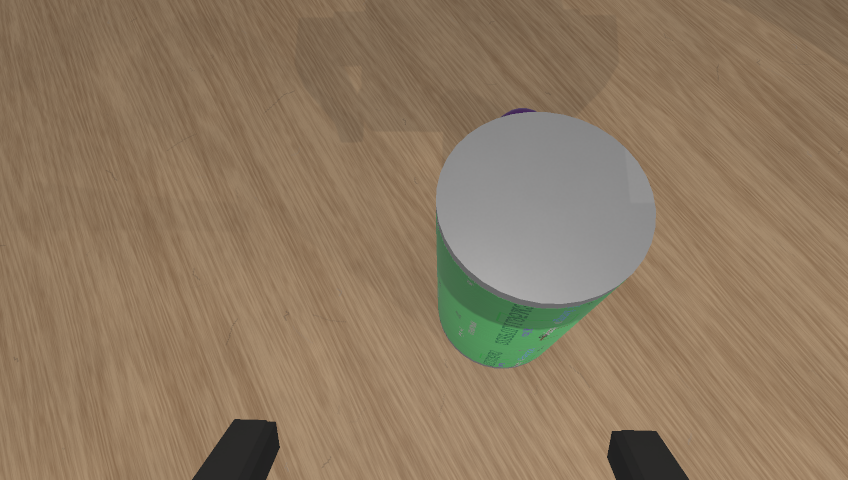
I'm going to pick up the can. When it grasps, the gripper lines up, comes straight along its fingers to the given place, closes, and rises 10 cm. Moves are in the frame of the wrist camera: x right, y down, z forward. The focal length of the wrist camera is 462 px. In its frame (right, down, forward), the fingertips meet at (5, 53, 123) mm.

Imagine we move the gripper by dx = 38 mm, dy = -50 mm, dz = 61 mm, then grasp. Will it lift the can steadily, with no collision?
Yes

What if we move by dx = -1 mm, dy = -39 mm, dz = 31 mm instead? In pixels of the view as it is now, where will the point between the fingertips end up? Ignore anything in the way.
(435, 282)

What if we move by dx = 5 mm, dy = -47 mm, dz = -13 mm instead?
(463, 265)
